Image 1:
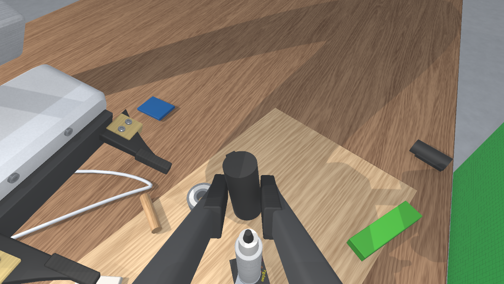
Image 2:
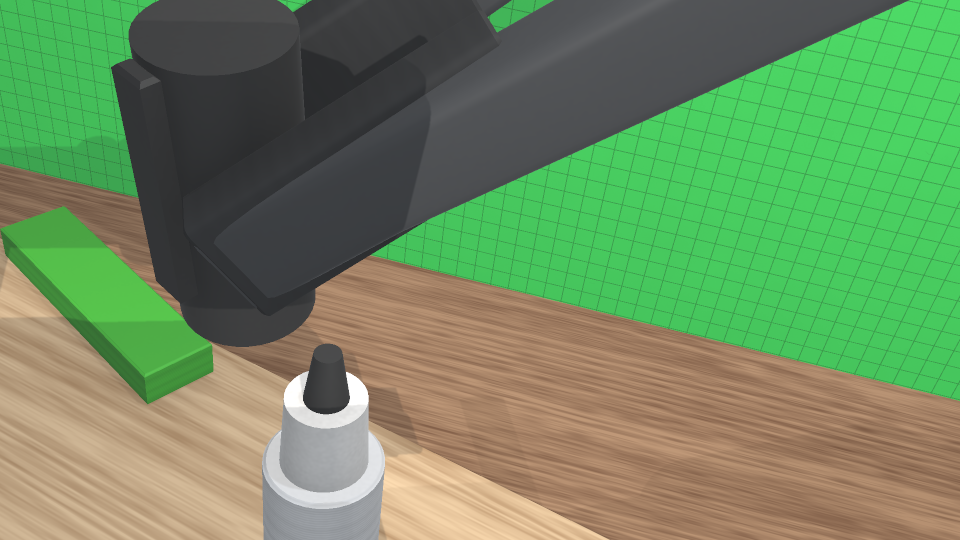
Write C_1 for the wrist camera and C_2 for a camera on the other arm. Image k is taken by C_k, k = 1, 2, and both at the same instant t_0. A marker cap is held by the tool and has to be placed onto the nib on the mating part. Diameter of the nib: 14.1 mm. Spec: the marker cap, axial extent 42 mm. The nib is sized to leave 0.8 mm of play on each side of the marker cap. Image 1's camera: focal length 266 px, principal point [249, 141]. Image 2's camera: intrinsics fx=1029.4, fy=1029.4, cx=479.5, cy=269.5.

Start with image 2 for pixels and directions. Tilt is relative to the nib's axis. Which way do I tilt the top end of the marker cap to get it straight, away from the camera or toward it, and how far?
Away from the camera, 5 degrees
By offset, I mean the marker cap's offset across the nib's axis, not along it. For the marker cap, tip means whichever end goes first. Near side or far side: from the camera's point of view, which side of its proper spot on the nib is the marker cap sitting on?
Near side
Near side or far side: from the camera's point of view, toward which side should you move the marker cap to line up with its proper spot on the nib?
Far side
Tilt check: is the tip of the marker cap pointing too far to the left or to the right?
right
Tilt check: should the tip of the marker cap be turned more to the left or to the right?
left
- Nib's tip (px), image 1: [248, 232]
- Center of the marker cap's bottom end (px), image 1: [247, 207]
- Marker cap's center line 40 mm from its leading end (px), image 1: [240, 165]
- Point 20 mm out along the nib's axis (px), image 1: [247, 218]
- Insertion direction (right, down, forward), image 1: [0.01, 0.66, 0.75]
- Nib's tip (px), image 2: [328, 353]
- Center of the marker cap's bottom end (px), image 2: [248, 299]
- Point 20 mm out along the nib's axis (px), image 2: [331, 243]
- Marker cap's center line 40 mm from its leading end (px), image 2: [216, 42]
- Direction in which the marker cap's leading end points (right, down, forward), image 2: [-0.07, 0.72, 0.69]
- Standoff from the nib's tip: 11.6 mm
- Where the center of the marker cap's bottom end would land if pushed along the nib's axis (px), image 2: [250, 361]
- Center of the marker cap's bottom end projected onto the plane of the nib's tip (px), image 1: [248, 215]
